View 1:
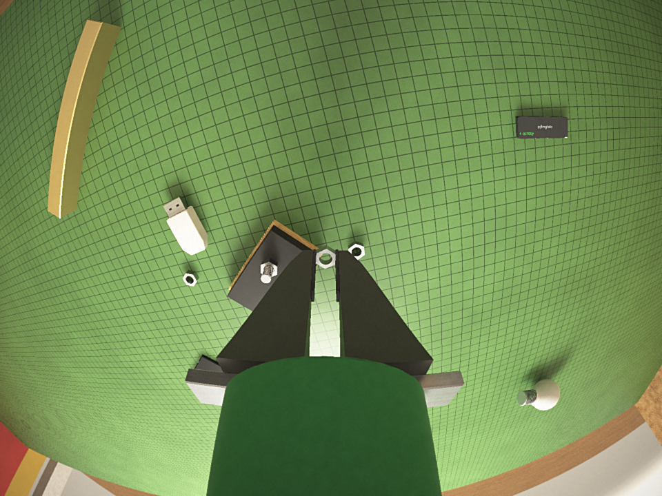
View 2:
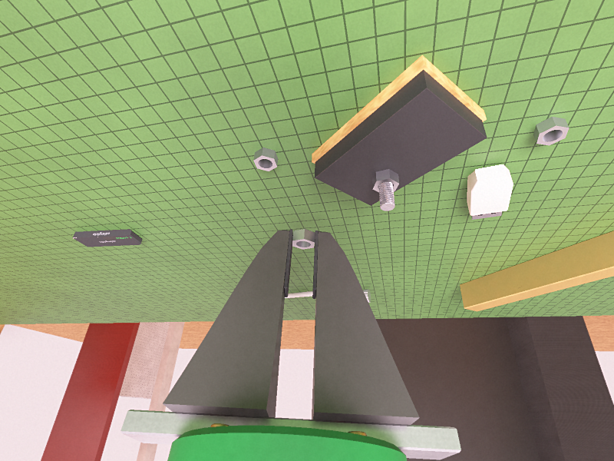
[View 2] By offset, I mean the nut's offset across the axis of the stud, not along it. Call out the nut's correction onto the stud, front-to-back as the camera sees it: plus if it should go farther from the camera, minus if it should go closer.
-14 mm

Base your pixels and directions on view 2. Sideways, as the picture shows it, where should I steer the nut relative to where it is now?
Further right
